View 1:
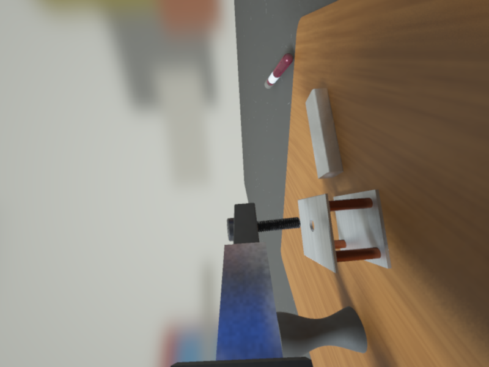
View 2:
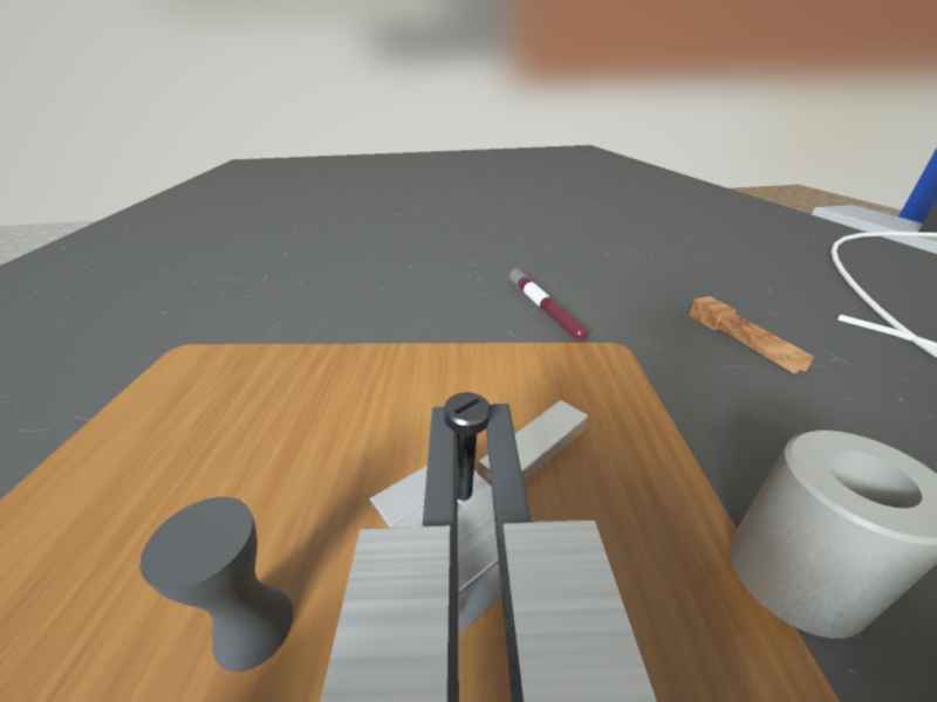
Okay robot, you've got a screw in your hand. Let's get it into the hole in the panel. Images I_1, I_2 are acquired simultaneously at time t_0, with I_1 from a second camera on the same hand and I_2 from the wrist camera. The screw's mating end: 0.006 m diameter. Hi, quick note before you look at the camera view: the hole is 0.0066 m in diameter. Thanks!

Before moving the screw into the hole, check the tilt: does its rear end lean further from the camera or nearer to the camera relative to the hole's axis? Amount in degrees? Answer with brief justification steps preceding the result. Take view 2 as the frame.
Tip at (462,493)
30 mm back along its center line: (466,424)
If it were straight, that would be at (461,417)
The difference has a component of 6.4 px nearer to the camera
At about 2.65 px/mm, that's 6.4 / 2.65 = 2.4 mm
Its rear end leans asin(2.4 / 30) = 5° that way, so its tip points further from the camera
=> 5° nearer

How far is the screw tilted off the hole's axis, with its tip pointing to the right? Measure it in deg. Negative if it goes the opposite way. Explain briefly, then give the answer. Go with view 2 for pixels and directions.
Tip at (462,493)
30 mm back along its center line: (466,424)
If it were straight, that would be at (461,417)
The difference has a component of 5.0 px to the right
At about 3.88 px/mm, that's 5.0 / 3.88 = 1.3 mm
Its rear end leans asin(1.3 / 30) = 2° that way, so its tip points to the left
=> -2

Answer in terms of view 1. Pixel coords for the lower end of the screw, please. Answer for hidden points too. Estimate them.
(298,222)

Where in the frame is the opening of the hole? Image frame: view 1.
(311,225)

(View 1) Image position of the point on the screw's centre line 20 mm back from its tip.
(260,226)

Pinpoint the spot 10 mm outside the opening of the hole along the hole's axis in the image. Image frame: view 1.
(292,226)

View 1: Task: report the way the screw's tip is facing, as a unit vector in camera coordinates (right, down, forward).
[0.99, -0.08, 0.12]

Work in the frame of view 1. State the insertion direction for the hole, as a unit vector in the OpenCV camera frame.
[1.00, -0.08, 0.03]

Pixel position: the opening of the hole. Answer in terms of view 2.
(454,508)

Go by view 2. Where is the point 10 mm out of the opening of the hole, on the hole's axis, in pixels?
(453,487)

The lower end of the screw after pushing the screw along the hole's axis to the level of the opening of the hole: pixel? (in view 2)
(463,508)

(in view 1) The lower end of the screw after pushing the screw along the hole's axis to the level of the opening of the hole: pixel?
(312,221)

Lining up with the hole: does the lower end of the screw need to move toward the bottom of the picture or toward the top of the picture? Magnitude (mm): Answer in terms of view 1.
2.0 mm down

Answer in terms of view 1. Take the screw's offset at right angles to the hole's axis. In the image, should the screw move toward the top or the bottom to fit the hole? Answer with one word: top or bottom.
bottom
